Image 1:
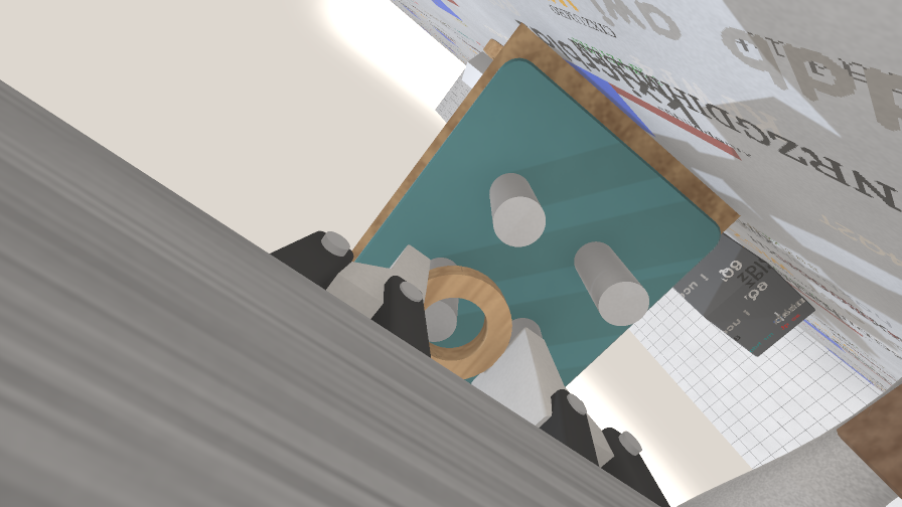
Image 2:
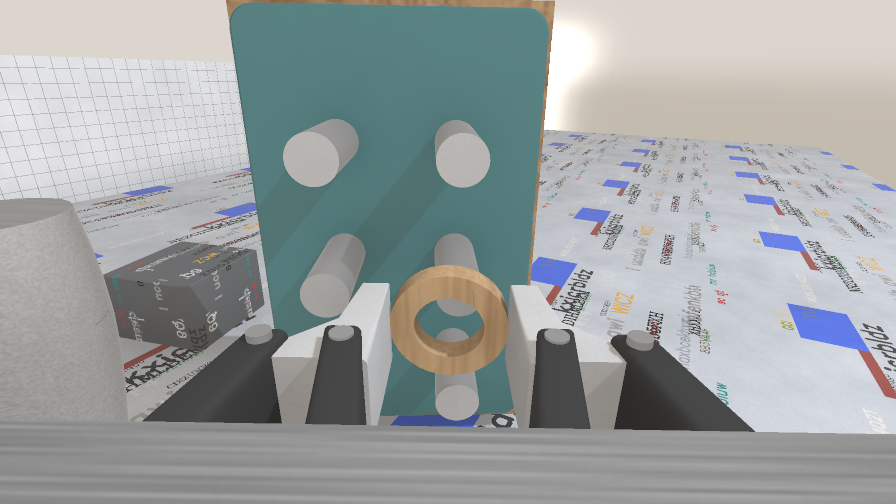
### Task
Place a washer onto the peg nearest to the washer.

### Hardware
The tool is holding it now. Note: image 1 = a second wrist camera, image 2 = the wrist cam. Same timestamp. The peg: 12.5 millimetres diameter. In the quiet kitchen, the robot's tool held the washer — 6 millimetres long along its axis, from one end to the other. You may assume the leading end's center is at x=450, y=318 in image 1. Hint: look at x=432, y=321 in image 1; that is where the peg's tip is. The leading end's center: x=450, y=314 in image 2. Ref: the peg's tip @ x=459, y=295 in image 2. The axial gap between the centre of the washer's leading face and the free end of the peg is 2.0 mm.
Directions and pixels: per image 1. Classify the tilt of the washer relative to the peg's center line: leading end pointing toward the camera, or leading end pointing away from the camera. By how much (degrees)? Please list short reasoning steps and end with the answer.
Leading end at x=450, y=318
10 mm back along its center line: x=454, y=338
If it were straight, that would be at x=448, y=338
The difference has a component of 1.0 px toward the camera
At about 3.72 px/mm, that's 1.0 / 3.72 = 0.3 mm
Its tail end leans asin(0.3 / 10) = 2° that way, so its leading end points away from the camera
Answer: 2 deg away
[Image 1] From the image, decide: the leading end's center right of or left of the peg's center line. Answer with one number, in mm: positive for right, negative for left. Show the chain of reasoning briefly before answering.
Leading end at x=450, y=318, peg at x=432, y=321
Gap along the axis ≈ 2.0 mm
Pushed straight on, it lands at x=451, y=314
Its miss has a component of 17.2 px right
Scale that way ≈ 3.85 px/mm
Offset = 17.2 / 3.85 = 4.5 mm
Answer: 4.5
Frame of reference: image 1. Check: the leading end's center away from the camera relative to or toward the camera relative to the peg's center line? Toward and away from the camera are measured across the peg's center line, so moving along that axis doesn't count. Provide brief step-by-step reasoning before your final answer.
Image 1: leading end at x=450, y=318, peg at x=432, y=321
Image 2: leading end at x=450, y=314, peg at x=459, y=295
Let g be the gap along the axis, d the offset away from image 1's camera, and s the offset to the right in image 1
s ≈ 4.5 mm
In image 1 it looks -1.5 mm out along the axis: 0.49 g + 0.87 d - 0.03 s = -1.5
In image 2 it looks 4.6 mm out along the axis: 0.46 g - 0.83 d + 0.33 s = 4.6
Solving: g = 2.0 mm, d = -2.7 mm
Answer: toward
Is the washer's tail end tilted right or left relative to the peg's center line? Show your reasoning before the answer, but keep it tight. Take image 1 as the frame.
Leading end at x=450, y=318
10 mm back along its center line: x=454, y=338
If it were straight, that would be at x=448, y=338
The difference has a component of 5.3 px right
At about 4.27 px/mm, that's 5.3 / 4.27 = 1.2 mm
Its tail end leans asin(1.2 / 10) = 7° that way, so its leading end points left
Answer: right
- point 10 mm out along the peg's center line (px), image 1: x=429, y=341
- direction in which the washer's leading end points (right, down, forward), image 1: [-0.08, -0.34, 0.94]
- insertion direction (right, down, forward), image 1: [0.05, -0.35, 0.94]
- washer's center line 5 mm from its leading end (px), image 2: x=448, y=326
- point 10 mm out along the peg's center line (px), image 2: x=462, y=314
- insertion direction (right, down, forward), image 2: [-0.04, -0.37, 0.93]
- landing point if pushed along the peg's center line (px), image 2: x=449, y=310
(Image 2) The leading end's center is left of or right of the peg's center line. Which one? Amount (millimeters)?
3.0 mm left
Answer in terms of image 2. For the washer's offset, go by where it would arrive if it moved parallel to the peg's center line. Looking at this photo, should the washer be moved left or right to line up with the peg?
It should be moved right.
